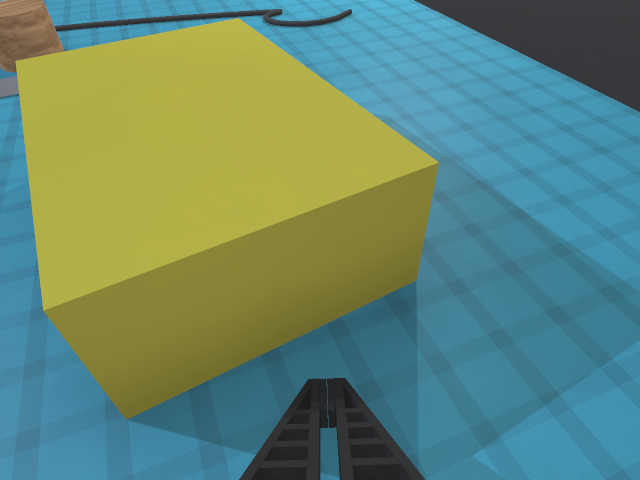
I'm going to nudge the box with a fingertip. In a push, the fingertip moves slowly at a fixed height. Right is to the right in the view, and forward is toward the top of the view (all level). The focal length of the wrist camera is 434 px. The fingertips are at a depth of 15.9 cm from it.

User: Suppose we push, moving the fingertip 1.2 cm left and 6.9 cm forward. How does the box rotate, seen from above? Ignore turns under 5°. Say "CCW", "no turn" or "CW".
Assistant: CCW

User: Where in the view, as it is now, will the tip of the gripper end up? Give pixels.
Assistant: (300, 252)

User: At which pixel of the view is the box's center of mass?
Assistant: (198, 161)

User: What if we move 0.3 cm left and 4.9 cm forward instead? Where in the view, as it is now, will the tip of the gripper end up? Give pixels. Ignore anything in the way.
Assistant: (319, 285)

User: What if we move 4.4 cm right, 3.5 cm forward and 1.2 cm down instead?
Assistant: (426, 325)

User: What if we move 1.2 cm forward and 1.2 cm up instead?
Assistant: (326, 341)
